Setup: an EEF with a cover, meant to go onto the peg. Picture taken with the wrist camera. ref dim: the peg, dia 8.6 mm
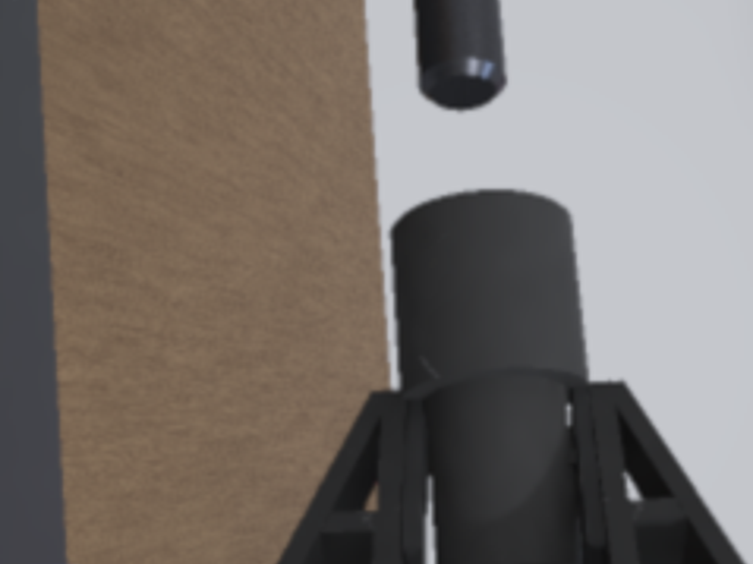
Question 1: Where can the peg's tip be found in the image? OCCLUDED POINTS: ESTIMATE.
(463, 93)
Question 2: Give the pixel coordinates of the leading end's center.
(481, 227)
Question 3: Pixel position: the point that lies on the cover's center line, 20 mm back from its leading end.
(496, 406)
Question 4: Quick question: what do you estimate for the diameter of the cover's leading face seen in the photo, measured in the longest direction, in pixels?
183
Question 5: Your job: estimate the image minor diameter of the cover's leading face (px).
73
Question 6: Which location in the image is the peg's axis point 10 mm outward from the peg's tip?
(469, 185)
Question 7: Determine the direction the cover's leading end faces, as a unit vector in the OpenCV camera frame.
[-0.08, -0.95, 0.32]
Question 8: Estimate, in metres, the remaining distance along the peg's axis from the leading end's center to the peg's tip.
0.006 m
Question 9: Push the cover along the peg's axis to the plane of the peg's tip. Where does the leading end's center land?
(477, 180)
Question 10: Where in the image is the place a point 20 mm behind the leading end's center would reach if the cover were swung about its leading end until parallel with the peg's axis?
(494, 404)
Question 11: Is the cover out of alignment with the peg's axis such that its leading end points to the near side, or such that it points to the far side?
Near side
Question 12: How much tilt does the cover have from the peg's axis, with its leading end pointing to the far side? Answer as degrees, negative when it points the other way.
-2
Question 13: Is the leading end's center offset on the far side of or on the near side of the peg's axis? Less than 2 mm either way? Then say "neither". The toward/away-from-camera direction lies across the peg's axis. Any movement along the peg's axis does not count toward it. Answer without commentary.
Far side
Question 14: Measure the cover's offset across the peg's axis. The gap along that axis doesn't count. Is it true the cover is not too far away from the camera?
No
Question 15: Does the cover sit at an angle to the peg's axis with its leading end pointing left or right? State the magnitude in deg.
1° left
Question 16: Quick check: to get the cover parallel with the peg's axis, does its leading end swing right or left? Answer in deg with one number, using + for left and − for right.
-1
